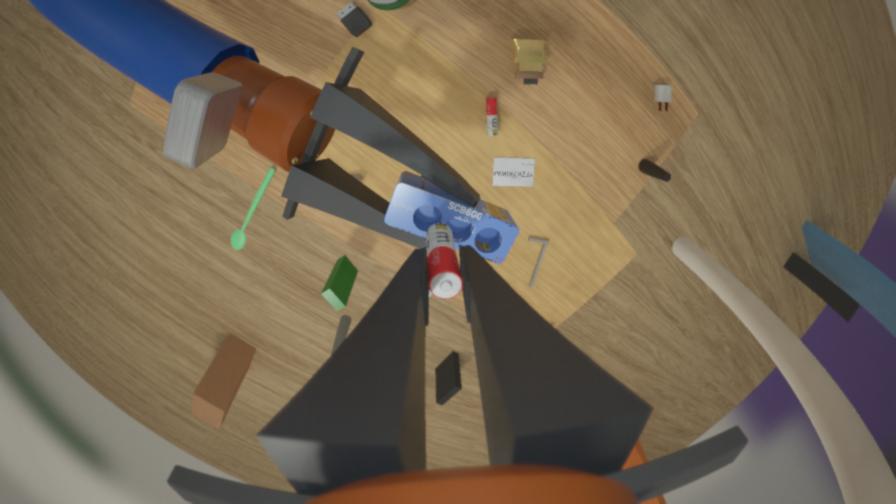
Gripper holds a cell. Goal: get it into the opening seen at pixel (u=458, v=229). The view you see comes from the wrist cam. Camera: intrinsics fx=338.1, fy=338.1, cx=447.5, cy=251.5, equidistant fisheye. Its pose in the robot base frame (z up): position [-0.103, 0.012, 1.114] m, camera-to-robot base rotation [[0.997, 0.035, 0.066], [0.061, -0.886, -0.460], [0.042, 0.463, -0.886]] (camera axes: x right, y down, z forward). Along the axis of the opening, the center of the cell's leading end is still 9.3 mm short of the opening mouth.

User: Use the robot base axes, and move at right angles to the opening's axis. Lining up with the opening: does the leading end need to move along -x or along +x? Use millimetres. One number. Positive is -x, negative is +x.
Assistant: -11.3
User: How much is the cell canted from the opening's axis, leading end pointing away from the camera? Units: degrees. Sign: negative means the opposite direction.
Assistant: -2
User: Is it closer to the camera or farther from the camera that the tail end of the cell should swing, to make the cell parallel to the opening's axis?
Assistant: Closer
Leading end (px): [439, 234]
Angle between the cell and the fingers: 6°
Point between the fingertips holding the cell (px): [443, 263]
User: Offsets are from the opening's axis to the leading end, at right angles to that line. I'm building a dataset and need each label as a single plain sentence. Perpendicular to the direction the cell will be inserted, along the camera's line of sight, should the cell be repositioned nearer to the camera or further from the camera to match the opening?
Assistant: It should be repositioned further from the camera.
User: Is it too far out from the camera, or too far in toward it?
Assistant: Too far in toward the camera, 2.4 mm.
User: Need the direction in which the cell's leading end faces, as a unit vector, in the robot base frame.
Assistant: [-0.04, 0.01, -1.00]
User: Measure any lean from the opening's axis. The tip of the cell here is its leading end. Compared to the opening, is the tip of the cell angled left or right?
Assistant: Left.
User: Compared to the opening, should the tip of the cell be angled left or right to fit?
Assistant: Right.
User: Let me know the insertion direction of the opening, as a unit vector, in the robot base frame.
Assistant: [0.00, -0.02, -1.00]
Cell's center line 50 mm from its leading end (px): [445, 285]
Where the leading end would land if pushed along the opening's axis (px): [438, 228]
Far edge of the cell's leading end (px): [440, 246]
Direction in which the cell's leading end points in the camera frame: [-0.08, -0.47, 0.88]
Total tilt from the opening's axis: 3°
